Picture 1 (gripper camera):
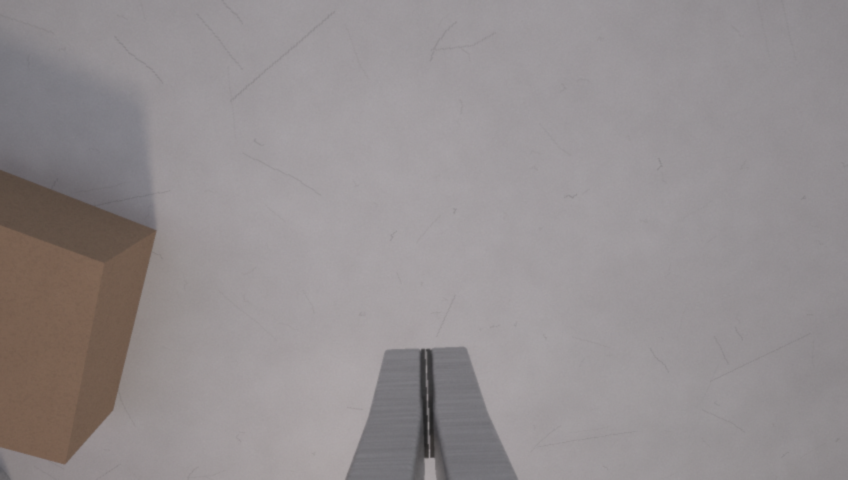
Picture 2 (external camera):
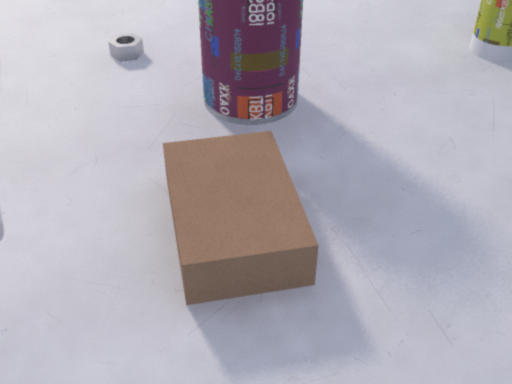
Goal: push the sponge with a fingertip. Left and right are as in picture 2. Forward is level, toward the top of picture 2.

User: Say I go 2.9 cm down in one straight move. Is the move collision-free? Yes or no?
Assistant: Yes
